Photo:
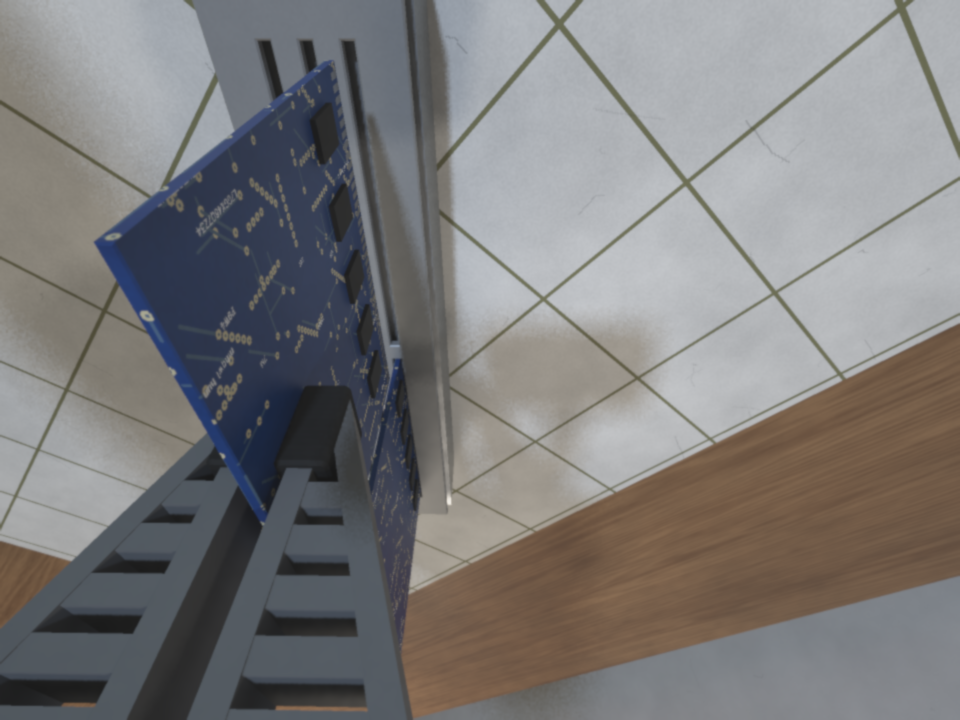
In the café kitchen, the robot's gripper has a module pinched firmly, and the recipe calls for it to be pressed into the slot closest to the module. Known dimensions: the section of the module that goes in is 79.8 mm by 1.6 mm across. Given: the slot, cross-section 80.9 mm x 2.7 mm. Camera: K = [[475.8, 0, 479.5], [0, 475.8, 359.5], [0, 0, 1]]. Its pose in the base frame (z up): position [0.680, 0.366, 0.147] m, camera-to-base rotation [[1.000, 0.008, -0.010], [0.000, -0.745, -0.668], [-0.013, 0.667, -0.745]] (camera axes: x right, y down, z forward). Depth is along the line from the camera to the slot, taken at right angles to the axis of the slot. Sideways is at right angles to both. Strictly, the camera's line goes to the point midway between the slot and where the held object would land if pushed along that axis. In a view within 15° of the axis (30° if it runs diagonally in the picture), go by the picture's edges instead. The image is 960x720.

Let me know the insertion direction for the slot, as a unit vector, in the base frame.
[0.00, 0.00, -1.00]
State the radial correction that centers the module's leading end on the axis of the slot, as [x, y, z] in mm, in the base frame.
[0.0, 0.2, 0.0]
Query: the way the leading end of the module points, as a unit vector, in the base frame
[0.00, 0.00, -1.00]
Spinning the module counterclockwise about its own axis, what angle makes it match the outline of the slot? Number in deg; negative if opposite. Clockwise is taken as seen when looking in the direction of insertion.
0
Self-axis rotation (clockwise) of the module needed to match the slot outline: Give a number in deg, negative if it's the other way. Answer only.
0
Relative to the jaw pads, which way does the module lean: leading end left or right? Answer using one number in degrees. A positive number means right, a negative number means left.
0
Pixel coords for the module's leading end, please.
[365, 256]
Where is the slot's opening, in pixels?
[376, 226]
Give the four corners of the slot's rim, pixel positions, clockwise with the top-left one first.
[341, 45], [354, 45], [398, 343], [390, 343]
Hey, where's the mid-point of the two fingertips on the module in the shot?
[307, 410]
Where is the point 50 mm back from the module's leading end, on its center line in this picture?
[305, 415]
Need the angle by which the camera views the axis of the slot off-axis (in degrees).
29°
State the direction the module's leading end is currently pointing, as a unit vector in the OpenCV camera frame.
[0.01, -0.67, 0.74]
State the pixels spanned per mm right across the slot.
4.0
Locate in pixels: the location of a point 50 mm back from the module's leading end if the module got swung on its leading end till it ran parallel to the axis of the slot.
[304, 415]
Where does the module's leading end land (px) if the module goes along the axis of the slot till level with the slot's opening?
[376, 227]
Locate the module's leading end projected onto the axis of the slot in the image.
[365, 255]
